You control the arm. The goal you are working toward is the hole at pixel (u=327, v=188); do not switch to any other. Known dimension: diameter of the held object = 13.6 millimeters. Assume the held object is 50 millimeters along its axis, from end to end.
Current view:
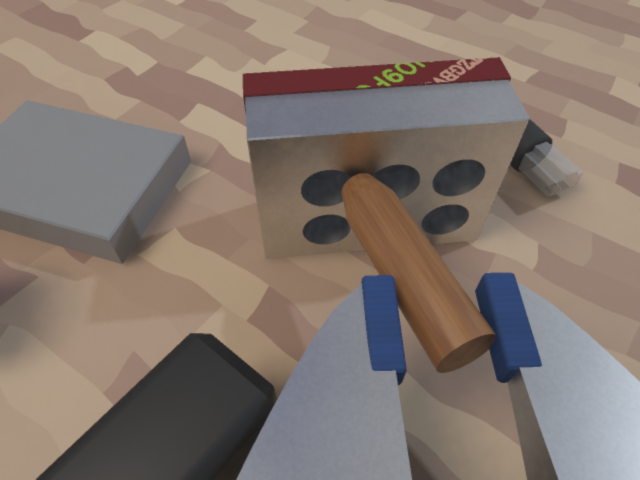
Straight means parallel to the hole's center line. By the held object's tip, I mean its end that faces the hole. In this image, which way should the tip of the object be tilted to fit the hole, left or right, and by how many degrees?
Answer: Right, 17 degrees
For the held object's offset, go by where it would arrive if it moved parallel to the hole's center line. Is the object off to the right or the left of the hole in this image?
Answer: The right
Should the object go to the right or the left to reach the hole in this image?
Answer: The left
